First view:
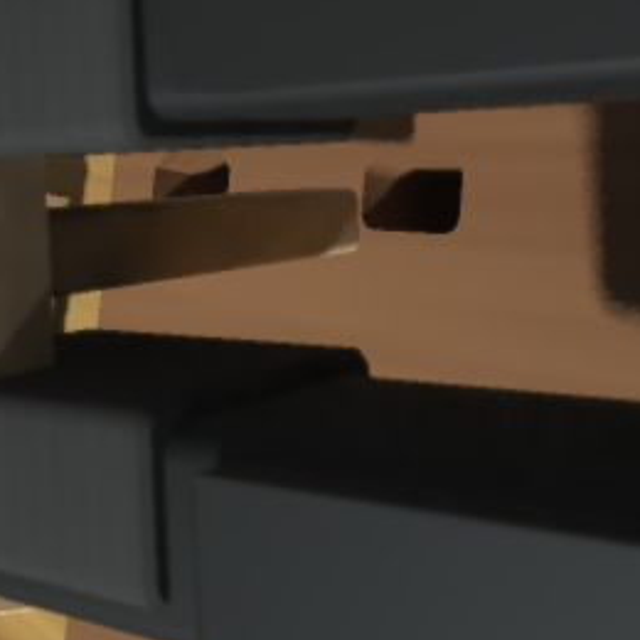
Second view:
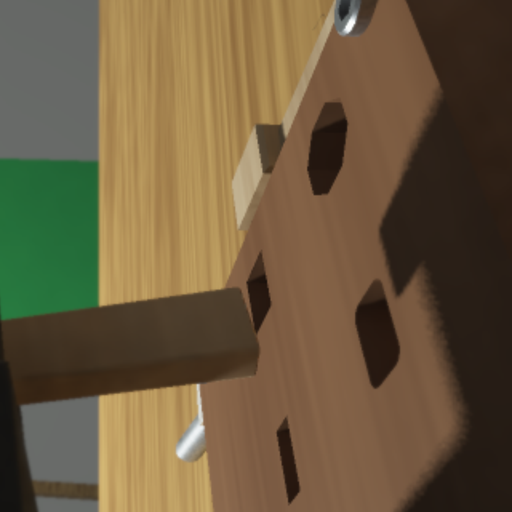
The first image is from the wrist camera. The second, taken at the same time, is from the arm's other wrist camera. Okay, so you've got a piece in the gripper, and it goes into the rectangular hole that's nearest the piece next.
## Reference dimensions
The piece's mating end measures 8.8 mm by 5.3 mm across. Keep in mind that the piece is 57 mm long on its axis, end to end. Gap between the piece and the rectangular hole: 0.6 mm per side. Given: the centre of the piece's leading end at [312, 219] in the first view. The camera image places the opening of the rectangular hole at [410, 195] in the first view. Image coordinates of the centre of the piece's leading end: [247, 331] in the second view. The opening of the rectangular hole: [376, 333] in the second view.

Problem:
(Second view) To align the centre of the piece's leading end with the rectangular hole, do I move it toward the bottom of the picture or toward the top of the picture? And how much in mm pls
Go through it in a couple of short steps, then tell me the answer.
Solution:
Leading end at [247, 331], rectangular hole at [376, 333]
Gap along the axis ≈ 10.9 mm
Pushed straight in, it lands at [357, 336]
Its miss has a component of 3.8 px toward the bottom of the picture
Scale that way ≈ 10.07 px/mm
Offset = 3.8 / 10.07 = 0.4 mm
So: up, 0.4 mm
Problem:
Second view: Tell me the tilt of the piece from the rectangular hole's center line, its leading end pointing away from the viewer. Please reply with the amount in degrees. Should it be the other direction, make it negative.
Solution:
-4
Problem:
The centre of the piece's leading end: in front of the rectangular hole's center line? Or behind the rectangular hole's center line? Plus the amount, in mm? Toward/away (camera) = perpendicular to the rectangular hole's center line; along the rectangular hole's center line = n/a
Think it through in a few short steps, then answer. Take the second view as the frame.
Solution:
The second view: leading end at [247, 331], rectangular hole at [376, 333]
The first view: leading end at [312, 219], rectangular hole at [410, 195]
Let g be the gap along the axis, d the offset away from the second view's camera, and s the offset downward in the second view
s ≈ 0.4 mm
In the second view it looks 11.6 mm out along the axis: 0.92 g + 0.4 d = 11.6
In the first view it looks 3.7 mm across the axis (down is positive): 0.88 d + 0.48 s = 3.7
Solving: g = 10.9 mm, d = 4.0 mm
So: behind, 4.0 mm
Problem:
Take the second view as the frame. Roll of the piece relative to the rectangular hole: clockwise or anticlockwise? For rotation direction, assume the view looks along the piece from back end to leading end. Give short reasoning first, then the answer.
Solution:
Across its leading end, its midline runs from [236, 299] to [258, 364]
Matched to the rectangular hole, that would run from [237, 298] to [258, 366]
So it's rolled about 3° anticlockwise
So: anticlockwise
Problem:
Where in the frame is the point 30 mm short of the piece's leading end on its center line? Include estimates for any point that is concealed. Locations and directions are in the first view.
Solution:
[80, 246]
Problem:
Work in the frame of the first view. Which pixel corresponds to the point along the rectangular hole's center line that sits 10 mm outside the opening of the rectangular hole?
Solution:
[343, 181]
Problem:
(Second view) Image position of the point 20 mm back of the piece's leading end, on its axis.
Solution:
[52, 356]
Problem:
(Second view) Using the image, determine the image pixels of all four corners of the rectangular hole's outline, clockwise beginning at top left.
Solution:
[378, 271], [403, 356], [373, 394], [352, 313]
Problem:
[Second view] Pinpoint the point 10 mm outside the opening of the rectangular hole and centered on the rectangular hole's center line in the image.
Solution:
[269, 328]
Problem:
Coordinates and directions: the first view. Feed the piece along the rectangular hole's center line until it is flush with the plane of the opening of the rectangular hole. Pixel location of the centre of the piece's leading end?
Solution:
[386, 232]
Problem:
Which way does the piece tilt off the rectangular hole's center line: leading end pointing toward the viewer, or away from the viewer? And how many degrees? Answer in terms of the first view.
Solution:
away, 8°
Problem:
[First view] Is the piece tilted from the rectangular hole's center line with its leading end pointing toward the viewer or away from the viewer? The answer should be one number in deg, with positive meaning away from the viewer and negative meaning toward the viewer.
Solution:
+8
